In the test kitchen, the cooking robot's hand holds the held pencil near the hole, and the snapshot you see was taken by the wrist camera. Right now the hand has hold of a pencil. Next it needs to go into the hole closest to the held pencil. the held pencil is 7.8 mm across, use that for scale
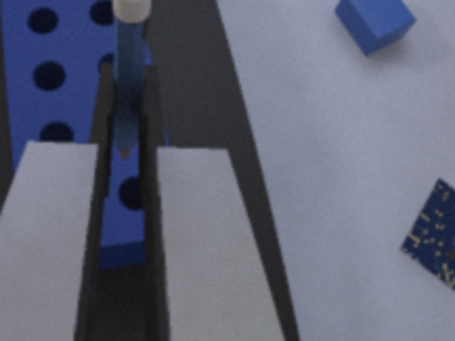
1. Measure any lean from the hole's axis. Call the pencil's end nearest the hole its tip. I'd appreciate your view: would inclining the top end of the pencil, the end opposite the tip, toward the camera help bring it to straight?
Yes
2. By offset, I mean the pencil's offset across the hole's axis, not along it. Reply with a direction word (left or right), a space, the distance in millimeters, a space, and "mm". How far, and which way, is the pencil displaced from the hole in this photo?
left 5.8 mm
